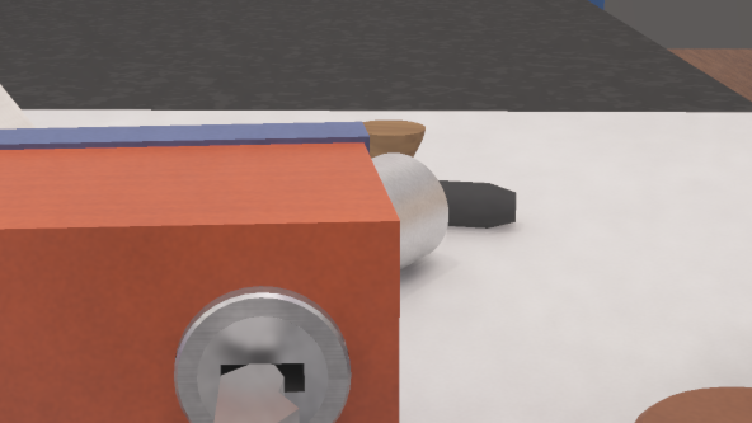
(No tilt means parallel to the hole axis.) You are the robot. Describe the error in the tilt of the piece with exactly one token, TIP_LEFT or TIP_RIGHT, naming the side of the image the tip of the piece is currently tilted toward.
TIP_RIGHT
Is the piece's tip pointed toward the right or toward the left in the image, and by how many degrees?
Toward the right, 2.6°
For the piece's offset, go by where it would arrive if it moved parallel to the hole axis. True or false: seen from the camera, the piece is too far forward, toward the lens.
True
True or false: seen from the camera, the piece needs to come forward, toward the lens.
False
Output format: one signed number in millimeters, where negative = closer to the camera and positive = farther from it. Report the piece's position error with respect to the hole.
-1
